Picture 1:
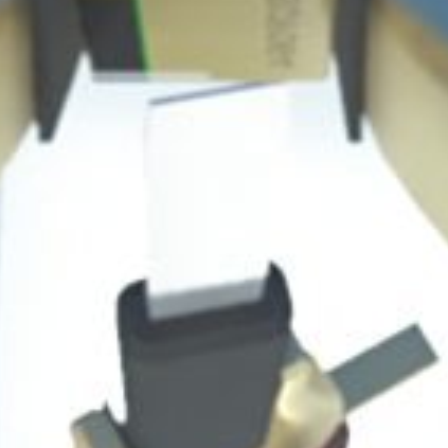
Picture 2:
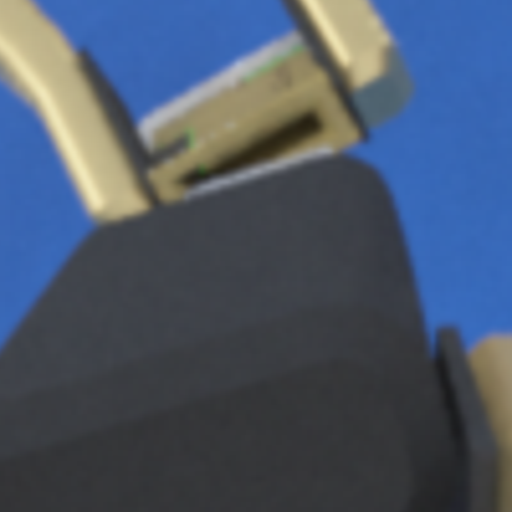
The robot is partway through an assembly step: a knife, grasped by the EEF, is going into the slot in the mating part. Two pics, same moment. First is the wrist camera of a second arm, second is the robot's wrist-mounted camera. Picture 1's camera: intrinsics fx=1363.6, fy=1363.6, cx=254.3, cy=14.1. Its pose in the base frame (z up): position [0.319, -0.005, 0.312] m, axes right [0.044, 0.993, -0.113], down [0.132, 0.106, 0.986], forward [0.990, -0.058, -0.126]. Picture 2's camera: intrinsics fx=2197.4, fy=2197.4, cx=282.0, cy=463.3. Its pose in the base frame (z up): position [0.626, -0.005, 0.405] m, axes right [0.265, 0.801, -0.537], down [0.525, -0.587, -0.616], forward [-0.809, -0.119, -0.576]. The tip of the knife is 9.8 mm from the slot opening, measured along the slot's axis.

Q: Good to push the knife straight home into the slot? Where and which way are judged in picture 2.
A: No. Tilt the knife's tail end 4 deg right, pivoting on its tip. Roll it 12 deg counterclockwise, as seen from its tail end. Then slide it straight in.
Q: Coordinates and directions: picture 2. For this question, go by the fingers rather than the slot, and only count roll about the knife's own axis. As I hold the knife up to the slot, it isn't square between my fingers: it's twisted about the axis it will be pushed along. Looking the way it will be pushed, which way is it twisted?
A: Counterclockwise
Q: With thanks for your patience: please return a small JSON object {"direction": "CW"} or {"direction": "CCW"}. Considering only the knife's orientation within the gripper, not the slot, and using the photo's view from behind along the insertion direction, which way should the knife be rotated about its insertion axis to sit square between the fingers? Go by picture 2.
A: {"direction": "CW"}
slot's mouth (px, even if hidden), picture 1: (211,44)
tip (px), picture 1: (218,92)
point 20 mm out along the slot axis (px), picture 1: (216,138)
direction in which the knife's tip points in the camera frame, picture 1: [0.05, -0.53, -0.85]
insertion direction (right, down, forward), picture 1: [0.00, -0.48, -0.88]
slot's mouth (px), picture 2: (255,158)
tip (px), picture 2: (263,171)
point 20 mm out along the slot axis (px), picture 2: (263,187)
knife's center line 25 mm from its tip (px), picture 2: (254,206)
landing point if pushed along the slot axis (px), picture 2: (259,157)
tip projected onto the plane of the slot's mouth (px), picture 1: (215,42)
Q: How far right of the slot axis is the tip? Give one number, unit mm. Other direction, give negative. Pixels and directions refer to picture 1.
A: 0.4
